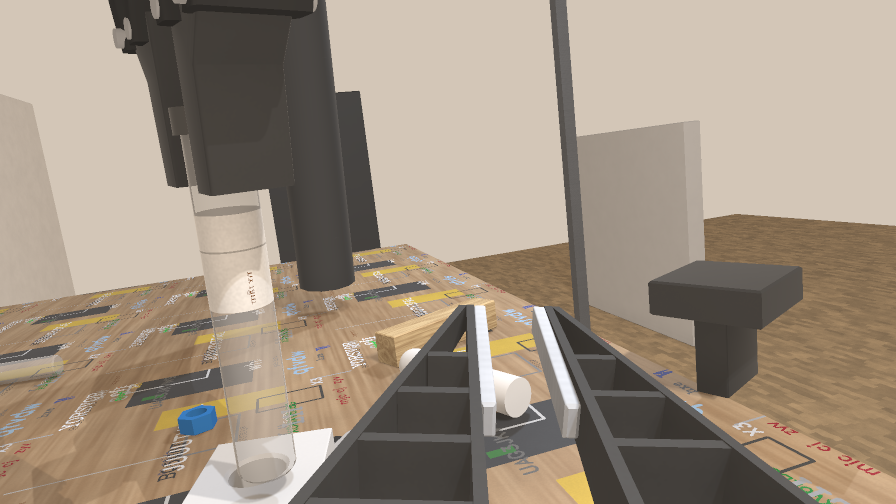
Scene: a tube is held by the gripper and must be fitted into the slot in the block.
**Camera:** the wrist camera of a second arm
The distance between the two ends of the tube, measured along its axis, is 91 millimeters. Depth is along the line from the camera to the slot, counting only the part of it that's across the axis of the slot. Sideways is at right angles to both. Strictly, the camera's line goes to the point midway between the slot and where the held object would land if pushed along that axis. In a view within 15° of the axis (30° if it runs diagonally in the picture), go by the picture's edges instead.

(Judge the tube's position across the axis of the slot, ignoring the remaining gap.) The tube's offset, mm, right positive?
2.7 mm

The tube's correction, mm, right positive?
-2.7 mm

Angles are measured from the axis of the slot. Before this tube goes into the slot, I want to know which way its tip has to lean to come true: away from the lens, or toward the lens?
Toward the lens

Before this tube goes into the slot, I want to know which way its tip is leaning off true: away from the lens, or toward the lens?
Away from the lens

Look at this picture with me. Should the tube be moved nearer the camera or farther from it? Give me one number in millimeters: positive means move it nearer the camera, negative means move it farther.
-13.1 mm

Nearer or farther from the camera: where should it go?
farther
